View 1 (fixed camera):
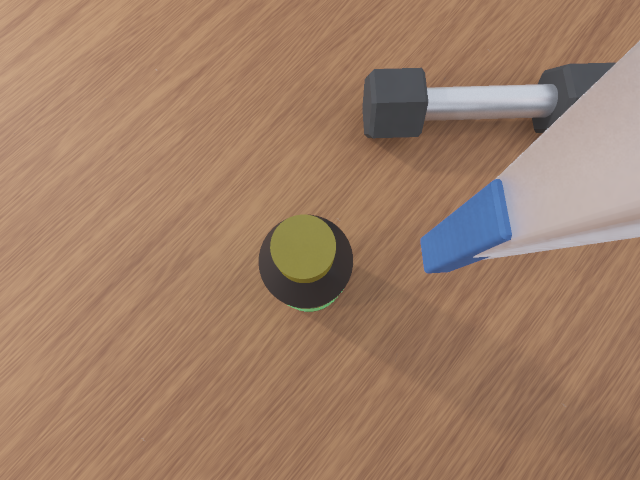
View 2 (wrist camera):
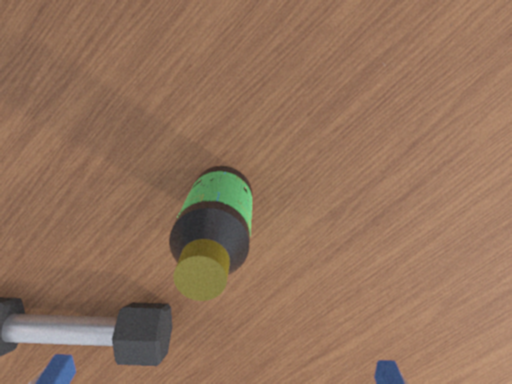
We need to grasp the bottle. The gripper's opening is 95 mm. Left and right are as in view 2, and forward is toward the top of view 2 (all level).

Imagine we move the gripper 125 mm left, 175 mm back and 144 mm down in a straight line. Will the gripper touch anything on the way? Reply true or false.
false
